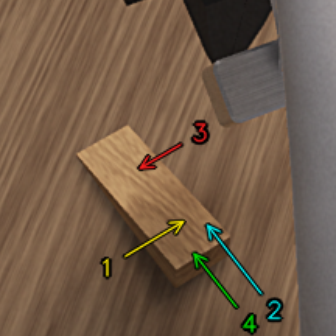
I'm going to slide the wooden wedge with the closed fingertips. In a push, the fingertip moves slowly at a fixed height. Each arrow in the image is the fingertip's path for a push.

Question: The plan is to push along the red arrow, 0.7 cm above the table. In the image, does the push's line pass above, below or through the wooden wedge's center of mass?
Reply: Above it

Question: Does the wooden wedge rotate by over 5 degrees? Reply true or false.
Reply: true
